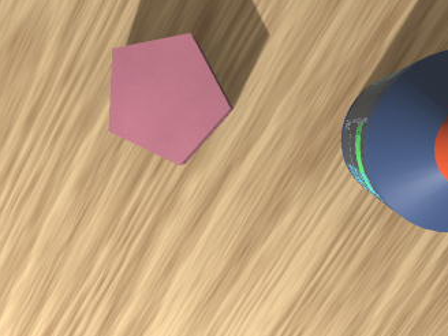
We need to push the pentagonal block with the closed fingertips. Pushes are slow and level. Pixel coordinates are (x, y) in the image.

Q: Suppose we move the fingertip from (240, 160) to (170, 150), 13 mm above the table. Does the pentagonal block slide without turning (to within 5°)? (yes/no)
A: no
